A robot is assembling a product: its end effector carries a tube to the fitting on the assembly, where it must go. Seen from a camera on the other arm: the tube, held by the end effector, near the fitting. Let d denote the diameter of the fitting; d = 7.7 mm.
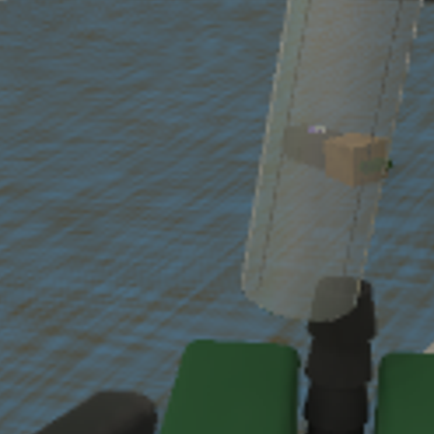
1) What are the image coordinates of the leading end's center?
(298, 293)

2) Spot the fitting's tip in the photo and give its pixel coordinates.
(344, 286)

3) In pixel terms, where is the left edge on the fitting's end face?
(316, 285)

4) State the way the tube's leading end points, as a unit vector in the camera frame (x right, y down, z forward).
[-0.18, 0.78, 0.60]

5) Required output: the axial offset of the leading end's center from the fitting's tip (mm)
4

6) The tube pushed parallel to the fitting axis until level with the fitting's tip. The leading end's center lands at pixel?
(297, 326)

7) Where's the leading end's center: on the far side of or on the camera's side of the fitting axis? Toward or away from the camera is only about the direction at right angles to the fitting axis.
camera's side

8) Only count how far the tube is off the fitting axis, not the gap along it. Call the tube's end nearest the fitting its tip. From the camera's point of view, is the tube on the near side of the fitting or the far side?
The near side.

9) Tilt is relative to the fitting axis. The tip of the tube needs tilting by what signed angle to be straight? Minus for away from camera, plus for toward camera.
+3.5°

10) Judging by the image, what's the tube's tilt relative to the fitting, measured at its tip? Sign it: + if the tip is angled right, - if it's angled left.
-7.2°

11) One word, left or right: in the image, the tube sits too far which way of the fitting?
left

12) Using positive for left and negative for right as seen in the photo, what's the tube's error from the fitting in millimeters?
+5 mm
